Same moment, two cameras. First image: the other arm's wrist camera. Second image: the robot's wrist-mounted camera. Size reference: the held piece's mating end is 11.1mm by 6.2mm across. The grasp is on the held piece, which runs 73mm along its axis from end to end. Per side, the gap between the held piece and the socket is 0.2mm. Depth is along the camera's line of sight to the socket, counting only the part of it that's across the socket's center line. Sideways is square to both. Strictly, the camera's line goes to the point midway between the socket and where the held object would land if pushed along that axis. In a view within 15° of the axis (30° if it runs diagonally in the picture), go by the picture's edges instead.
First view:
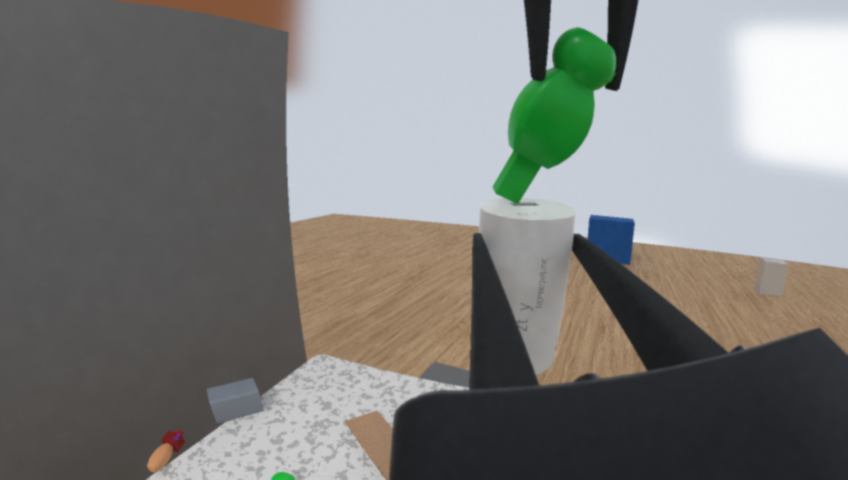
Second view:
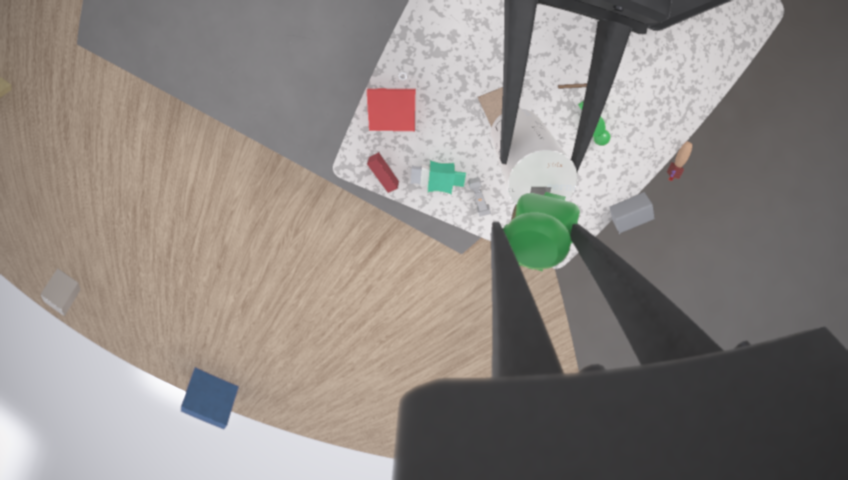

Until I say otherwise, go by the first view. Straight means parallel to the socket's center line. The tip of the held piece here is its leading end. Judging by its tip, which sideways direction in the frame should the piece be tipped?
Right
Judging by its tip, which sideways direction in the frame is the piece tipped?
Left
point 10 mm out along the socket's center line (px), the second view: (545, 202)
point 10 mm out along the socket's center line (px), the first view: (525, 179)
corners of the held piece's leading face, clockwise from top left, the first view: (492, 187), (513, 197), (517, 204), (495, 193)
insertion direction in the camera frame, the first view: [0.02, 0.95, 0.31]
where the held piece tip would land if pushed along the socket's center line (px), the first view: (504, 203)
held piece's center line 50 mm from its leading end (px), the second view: (542, 229)
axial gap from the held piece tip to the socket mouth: 0.31 cm
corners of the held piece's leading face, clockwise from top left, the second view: (546, 191), (565, 196), (563, 206), (544, 202)
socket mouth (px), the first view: (524, 204)
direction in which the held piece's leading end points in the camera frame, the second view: [0.44, -0.34, 0.83]
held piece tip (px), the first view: (504, 195)
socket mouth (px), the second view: (540, 191)
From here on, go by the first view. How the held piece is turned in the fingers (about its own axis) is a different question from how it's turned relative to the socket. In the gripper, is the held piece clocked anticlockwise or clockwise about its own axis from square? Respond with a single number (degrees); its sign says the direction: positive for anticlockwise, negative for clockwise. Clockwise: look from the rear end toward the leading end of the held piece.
-4.4
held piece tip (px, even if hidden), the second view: (554, 199)
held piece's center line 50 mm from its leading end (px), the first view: (568, 88)
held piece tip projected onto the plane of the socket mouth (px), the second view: (553, 196)
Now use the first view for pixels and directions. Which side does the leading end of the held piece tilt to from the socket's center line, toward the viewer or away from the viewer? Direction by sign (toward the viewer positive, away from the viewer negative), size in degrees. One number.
-5.8
